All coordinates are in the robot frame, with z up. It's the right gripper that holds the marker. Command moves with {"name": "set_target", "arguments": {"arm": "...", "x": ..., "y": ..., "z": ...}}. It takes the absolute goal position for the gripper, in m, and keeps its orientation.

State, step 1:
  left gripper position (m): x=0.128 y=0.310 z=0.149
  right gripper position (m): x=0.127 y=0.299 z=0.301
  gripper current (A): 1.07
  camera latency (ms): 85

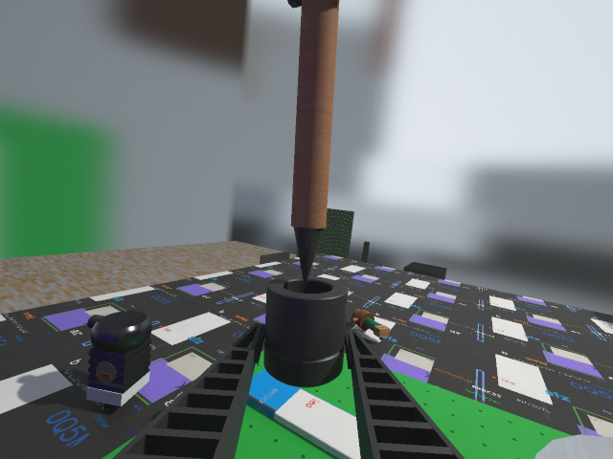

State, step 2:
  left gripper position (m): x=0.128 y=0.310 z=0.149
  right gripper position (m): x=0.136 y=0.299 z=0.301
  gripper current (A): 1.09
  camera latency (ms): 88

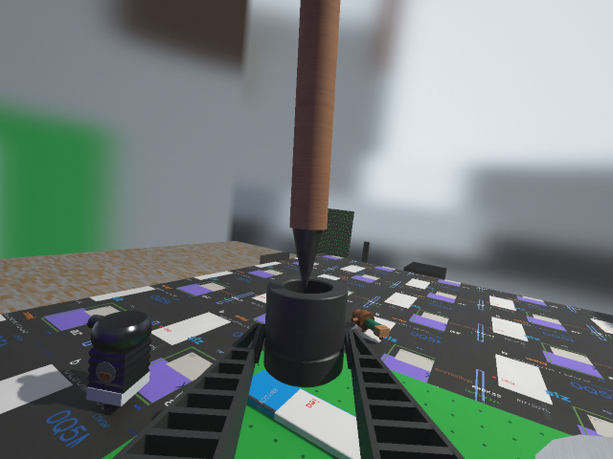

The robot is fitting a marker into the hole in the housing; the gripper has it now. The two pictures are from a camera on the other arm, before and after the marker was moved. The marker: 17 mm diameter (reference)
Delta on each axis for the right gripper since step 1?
x=0.009 y=0.000 z=0.000
